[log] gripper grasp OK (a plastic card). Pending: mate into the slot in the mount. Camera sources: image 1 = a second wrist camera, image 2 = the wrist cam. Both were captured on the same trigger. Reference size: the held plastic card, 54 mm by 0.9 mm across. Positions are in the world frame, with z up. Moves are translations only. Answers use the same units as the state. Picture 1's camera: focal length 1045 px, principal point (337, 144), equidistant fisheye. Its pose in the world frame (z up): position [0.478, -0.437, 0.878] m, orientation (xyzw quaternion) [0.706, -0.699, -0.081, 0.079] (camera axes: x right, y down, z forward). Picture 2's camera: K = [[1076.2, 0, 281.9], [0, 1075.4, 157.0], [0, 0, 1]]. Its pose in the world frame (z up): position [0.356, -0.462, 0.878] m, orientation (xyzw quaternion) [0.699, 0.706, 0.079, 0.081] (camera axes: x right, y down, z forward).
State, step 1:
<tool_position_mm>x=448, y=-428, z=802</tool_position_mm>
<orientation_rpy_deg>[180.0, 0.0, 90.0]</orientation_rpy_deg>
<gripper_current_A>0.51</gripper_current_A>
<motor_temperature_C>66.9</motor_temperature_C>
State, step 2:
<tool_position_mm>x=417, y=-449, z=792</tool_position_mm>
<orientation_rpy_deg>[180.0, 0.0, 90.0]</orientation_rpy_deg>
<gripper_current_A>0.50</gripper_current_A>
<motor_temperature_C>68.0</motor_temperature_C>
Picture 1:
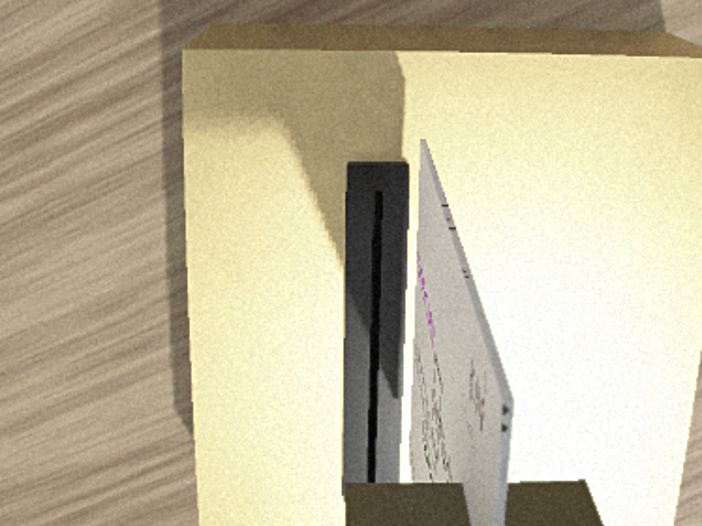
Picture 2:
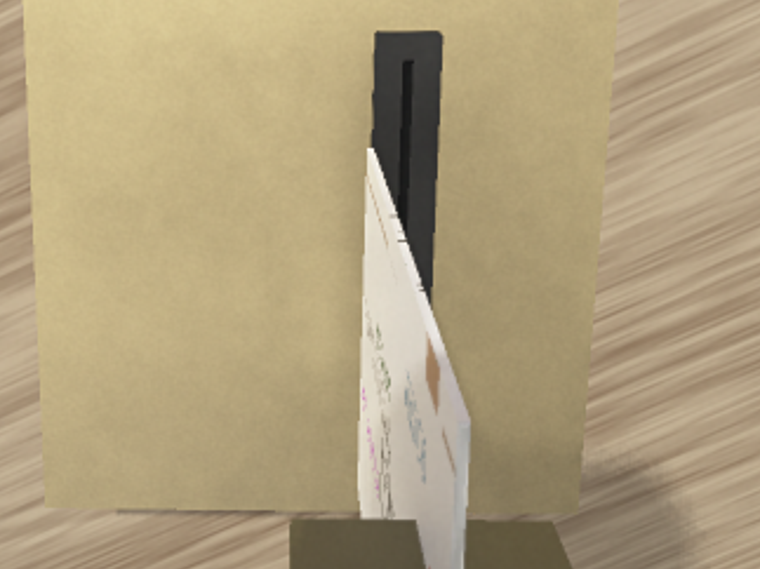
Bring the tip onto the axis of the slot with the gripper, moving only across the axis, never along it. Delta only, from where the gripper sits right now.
x=-11, y=6, z=0

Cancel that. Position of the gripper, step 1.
x=448, y=-428, z=802
